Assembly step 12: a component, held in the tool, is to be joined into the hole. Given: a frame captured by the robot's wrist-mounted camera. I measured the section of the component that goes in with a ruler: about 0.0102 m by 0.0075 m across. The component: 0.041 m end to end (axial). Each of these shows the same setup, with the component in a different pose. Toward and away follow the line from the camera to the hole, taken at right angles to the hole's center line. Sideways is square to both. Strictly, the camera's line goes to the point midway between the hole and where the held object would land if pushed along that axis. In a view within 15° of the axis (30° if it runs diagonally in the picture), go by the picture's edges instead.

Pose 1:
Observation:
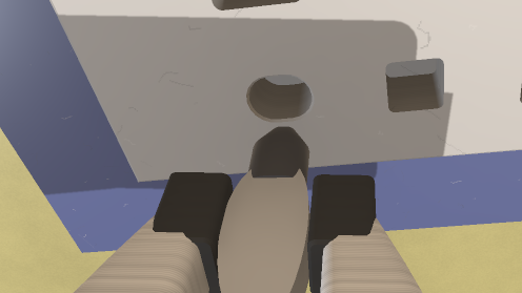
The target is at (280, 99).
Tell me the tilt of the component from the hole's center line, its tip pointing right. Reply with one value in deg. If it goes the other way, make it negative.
-1
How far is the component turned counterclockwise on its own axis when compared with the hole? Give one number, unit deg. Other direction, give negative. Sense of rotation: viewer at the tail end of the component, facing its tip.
-5
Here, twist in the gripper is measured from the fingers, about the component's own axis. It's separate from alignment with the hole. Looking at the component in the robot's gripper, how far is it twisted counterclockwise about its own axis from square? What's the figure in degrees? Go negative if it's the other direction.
2
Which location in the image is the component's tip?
(284, 133)
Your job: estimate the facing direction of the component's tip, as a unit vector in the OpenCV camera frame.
[0.01, -0.70, 0.71]

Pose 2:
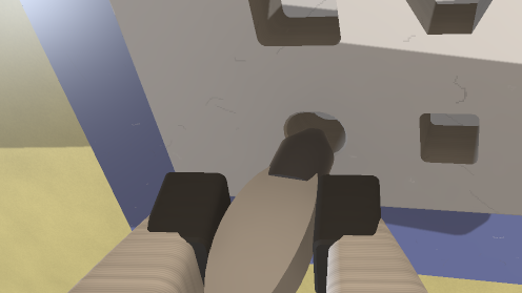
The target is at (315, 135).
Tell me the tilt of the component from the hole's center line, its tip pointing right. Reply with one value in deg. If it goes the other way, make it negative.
-3
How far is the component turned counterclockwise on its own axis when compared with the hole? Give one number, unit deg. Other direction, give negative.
-8
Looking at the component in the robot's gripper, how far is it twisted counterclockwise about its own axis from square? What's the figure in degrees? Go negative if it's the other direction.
0
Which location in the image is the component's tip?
(314, 135)
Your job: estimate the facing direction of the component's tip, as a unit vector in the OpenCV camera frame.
[0.22, -0.68, 0.69]

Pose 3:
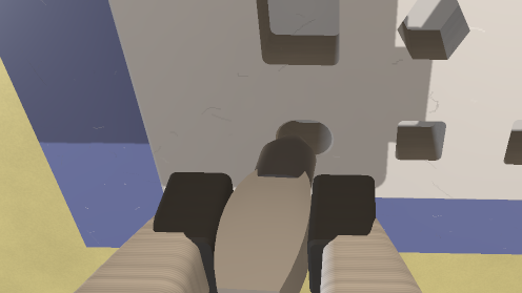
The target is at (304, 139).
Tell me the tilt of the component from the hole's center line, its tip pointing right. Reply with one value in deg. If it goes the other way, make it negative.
3
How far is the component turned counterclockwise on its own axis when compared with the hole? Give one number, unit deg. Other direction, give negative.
0
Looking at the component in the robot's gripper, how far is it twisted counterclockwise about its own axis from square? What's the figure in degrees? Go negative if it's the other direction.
0
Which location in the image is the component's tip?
(292, 142)
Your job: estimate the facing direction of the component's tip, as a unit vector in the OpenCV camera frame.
[0.06, -0.62, 0.78]

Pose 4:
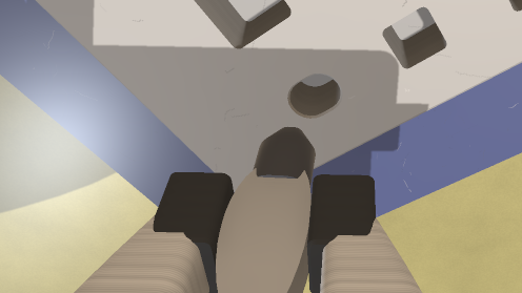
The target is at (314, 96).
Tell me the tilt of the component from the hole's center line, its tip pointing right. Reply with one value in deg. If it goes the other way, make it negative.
2
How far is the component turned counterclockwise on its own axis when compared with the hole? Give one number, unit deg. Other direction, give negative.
-34
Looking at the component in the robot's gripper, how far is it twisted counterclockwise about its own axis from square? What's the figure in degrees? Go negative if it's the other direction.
0
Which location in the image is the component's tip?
(291, 134)
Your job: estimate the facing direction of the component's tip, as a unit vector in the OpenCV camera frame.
[0.06, -0.70, 0.71]

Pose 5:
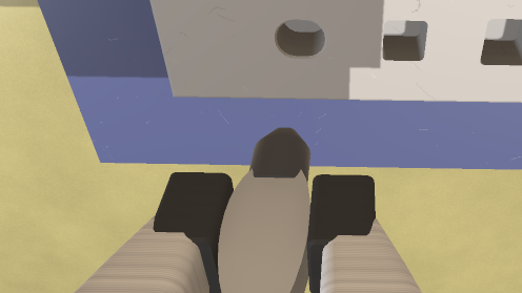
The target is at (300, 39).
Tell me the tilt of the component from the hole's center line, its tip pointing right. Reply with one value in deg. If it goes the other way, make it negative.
0
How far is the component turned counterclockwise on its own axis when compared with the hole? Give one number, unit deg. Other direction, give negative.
0
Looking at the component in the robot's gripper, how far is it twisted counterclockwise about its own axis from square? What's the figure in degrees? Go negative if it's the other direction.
0
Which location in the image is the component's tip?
(285, 134)
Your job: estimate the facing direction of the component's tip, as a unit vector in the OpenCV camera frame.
[0.01, -0.70, 0.72]

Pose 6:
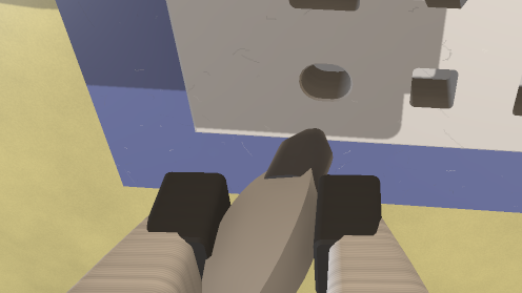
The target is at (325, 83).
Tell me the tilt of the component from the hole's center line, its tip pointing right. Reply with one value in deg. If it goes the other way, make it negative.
7
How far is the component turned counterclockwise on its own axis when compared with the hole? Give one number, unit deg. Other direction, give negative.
15
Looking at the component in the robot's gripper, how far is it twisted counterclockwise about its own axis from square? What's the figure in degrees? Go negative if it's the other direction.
15
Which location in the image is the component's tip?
(313, 136)
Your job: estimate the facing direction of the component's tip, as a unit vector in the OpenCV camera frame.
[0.22, -0.68, 0.70]

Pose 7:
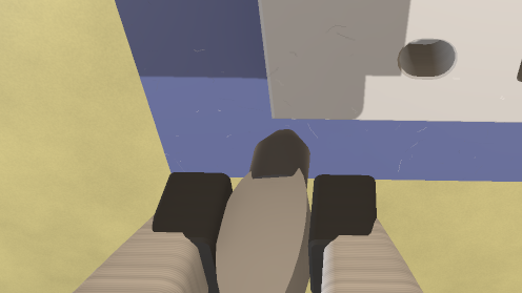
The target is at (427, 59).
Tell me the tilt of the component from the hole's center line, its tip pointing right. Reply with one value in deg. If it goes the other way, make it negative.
0
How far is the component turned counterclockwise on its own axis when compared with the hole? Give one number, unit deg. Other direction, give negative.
6
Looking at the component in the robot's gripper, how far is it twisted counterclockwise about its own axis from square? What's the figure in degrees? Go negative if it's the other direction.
6
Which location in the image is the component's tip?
(285, 136)
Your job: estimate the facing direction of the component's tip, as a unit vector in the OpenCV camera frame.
[0.01, -0.68, 0.74]

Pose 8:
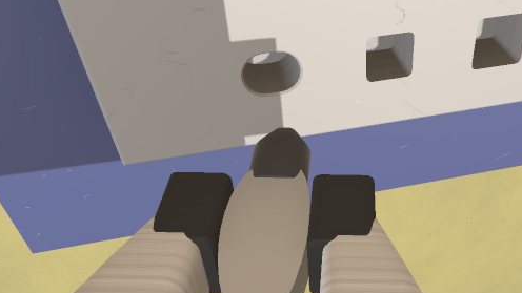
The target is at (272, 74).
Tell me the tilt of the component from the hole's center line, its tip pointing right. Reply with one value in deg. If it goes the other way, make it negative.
14
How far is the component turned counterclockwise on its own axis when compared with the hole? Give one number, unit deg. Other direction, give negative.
-2
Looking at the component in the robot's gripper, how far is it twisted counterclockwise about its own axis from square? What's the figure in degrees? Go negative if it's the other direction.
0
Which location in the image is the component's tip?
(285, 134)
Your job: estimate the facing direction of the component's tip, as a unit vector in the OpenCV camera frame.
[0.01, -0.70, 0.72]
